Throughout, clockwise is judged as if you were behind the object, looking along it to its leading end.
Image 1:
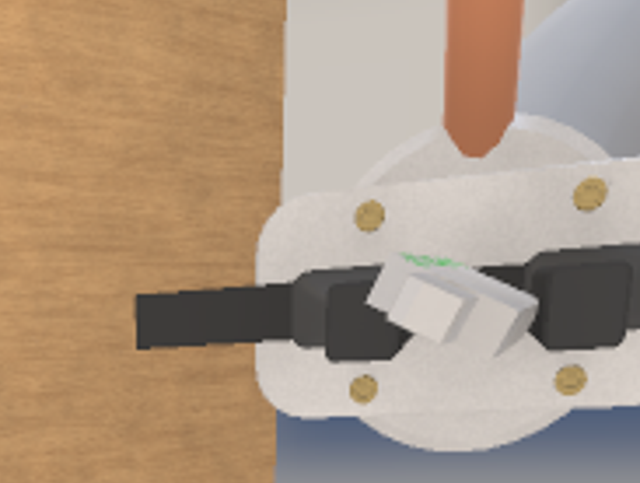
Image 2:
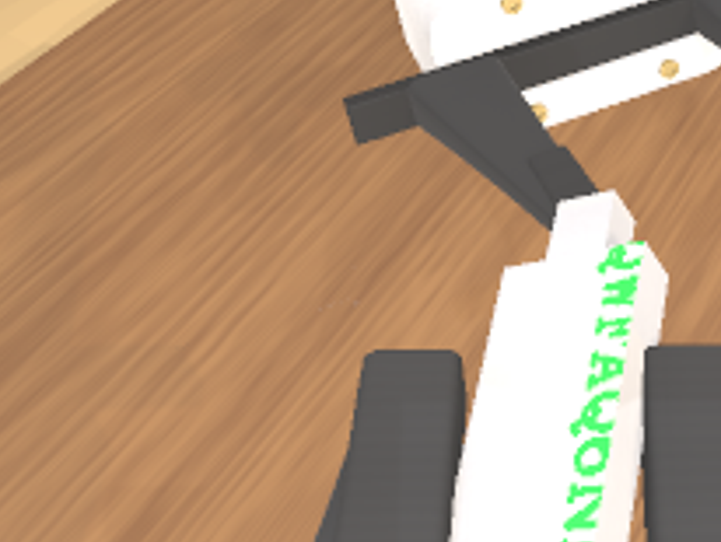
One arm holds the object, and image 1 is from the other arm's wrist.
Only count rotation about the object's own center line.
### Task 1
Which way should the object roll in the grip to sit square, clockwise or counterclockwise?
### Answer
Clockwise
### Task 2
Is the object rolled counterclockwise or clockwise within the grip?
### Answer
Counterclockwise
